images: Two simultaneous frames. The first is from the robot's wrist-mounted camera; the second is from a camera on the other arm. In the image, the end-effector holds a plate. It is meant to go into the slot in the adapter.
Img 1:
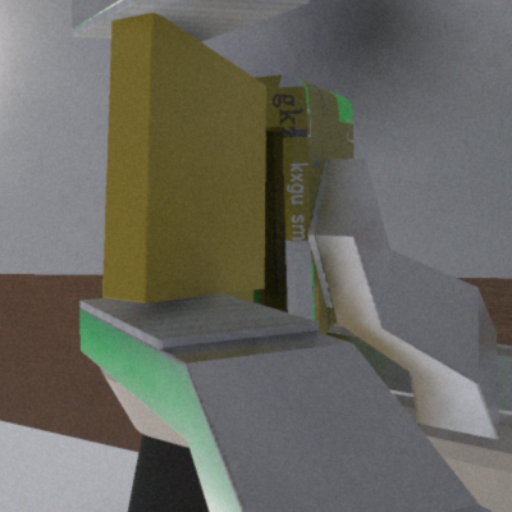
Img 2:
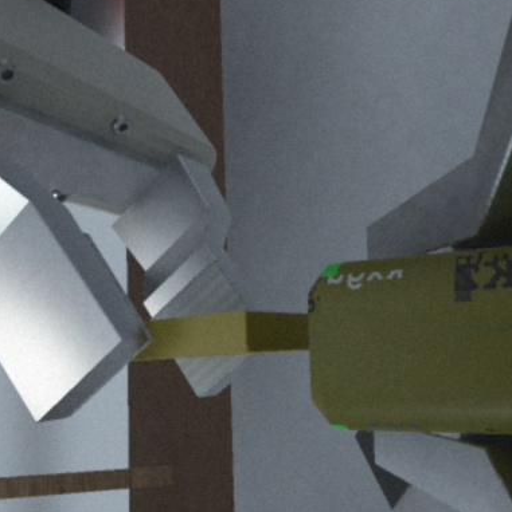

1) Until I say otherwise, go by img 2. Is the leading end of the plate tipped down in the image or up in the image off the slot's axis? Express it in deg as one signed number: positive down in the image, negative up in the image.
-2
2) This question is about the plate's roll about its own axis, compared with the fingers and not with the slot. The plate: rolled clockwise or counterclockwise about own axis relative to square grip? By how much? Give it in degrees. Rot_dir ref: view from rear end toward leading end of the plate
0°
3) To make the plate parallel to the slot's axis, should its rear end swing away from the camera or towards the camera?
Towards
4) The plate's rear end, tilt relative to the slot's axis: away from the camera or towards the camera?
Away
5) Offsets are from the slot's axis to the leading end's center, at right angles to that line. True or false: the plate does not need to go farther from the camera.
True
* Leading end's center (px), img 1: [248, 185]
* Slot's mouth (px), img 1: [267, 219]
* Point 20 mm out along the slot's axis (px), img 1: [236, 227]
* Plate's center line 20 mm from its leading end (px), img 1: [207, 174]
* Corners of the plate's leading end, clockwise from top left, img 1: [232, 89], [266, 85], [264, 288], [230, 284]
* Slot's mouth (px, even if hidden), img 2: [377, 330]
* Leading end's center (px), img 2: [311, 331]
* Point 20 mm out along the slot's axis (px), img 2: [260, 335]
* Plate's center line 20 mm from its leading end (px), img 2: [219, 338]
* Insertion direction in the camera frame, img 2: [0.90, -0.04, -0.44]
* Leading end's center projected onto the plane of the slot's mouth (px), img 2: [391, 328]
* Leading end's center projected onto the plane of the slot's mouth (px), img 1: [269, 183]
